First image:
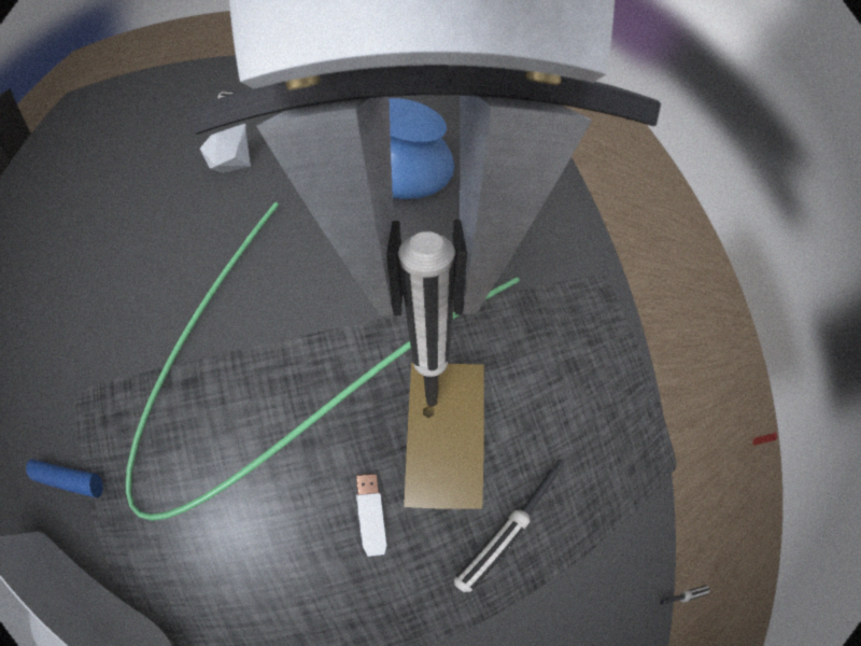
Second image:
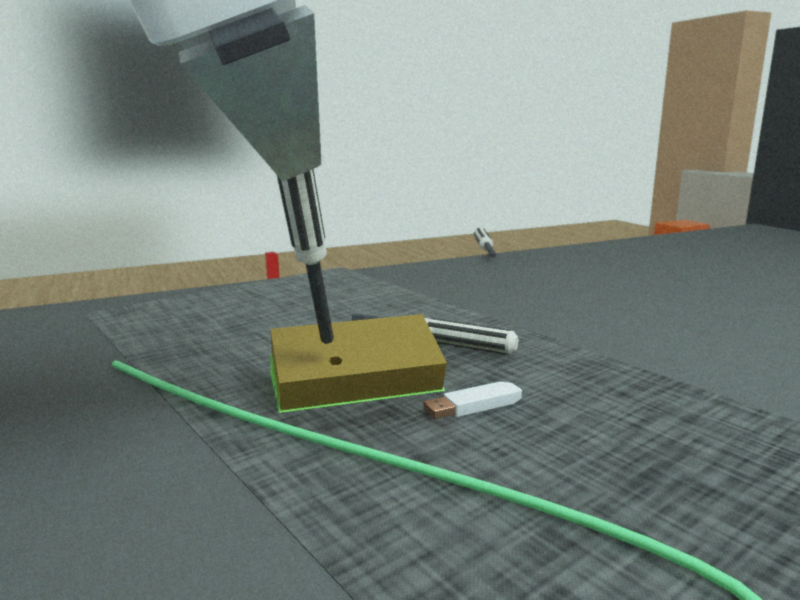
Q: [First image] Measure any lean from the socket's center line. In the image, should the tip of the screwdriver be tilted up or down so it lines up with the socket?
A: up
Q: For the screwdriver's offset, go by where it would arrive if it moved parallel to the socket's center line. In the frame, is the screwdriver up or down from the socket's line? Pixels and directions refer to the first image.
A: It's up from the line in the frame.
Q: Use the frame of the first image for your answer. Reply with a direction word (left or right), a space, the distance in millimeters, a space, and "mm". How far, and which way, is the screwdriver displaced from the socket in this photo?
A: right 2.1 mm
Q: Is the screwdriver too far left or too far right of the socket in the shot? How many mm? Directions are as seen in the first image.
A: Right, 2.1 mm
